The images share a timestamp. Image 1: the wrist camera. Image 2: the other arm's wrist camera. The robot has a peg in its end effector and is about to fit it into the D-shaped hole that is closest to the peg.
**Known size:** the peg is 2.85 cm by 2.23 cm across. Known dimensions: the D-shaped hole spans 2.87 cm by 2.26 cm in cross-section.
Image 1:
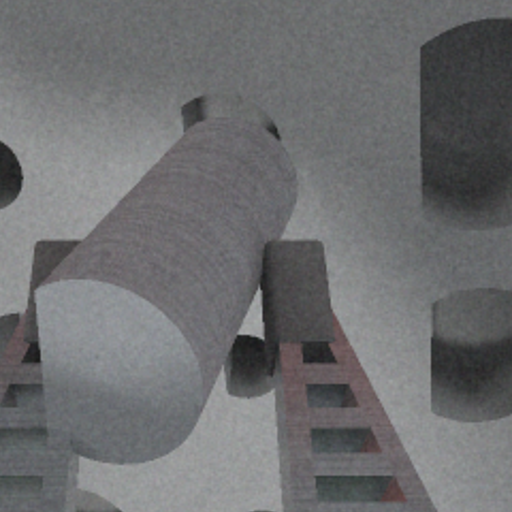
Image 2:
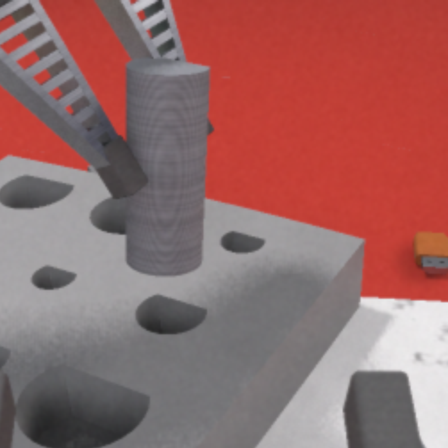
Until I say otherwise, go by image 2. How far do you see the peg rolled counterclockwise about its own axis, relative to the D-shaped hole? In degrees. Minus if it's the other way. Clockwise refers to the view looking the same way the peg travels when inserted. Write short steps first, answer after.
Across its tip, its midline runs from (135, 248) to (193, 270)
Matched to the D-shaped hole, that would run from (132, 250) to (196, 268)
So it's rolled about 8° clockwise
=> -8

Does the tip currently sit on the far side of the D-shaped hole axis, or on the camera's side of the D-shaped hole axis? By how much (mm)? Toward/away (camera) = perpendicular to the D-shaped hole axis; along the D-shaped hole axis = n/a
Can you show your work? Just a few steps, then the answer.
Image 2: tip at (164, 259), D-shaped hole at (171, 312)
Image 1: tip at (228, 185), D-shaped hole at (221, 153)
Let g be the gap along the axis, d the offset away from image 2's camera, and s the offset to the right in image 2
s ≈ -0.9 mm
In image 2 it looks 20.2 mm out along the axis: 0.8 g + 0.59 d = 20.2
In image 1 it looks 5.7 mm out along the axis: 0.32 g + 0.8 d - 0.51 s = 5.7
Solving: g = 29.0 mm, d = -5.0 mm
=> camera's side, 5.0 mm

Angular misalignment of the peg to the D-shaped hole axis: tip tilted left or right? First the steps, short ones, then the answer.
Tip at (164, 259)
50 mm back along its center line: (166, 132)
If it were straight, that would be at (153, 138)
The difference has a component of 14.1 px right
At about 2.92 px/mm, that's 14.1 / 2.92 = 4.8 mm
Its tail end leans asin(4.8 / 50) = 6° that way, so its tip points left
=> left

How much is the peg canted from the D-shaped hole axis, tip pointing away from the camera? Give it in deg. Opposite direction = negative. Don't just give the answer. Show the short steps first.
Tip at (164, 259)
50 mm back along its center line: (166, 132)
If it were straight, that would be at (153, 138)
The difference has a component of 6.7 px away from the camera
At about 1.19 px/mm, that's 6.7 / 1.19 = 5.6 mm
Its tail end leans asin(5.6 / 50) = 6° that way, so its tip points towards the camera
=> -6
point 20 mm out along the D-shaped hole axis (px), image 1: (212, 182)
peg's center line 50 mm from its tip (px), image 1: (154, 293)
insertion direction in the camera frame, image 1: [0.13, -0.46, 0.88]
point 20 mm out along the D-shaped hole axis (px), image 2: (167, 270)
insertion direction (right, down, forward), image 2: [0.07, 0.71, 0.70]
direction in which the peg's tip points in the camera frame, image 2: [-0.03, 0.79, 0.61]
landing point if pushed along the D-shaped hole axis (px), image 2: (169, 319)
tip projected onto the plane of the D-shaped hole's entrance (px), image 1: (239, 142)

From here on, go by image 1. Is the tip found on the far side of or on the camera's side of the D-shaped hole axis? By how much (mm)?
camera's side, 3.5 mm

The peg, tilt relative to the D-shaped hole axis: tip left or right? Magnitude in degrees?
right, 8 deg

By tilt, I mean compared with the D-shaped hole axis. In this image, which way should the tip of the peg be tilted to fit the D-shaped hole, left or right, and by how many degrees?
Left, 8 degrees
